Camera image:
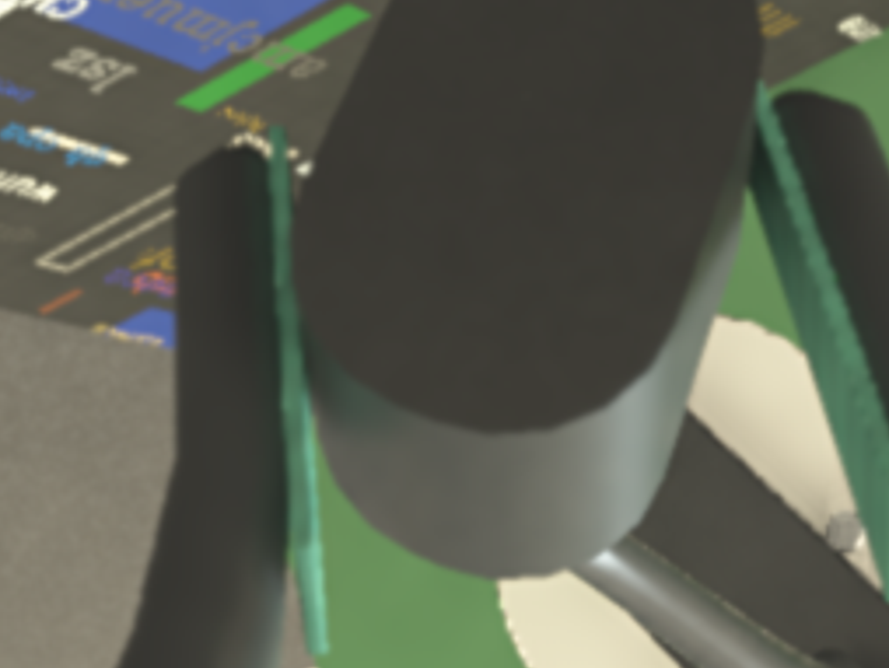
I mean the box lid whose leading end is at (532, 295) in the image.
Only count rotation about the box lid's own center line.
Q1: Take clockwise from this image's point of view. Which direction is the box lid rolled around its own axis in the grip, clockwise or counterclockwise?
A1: clockwise
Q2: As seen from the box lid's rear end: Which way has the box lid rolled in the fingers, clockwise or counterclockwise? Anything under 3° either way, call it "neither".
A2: clockwise
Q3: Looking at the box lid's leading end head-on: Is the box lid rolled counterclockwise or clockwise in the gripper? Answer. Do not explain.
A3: counterclockwise
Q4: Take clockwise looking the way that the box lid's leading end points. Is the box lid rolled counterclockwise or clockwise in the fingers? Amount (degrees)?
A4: clockwise, 29°
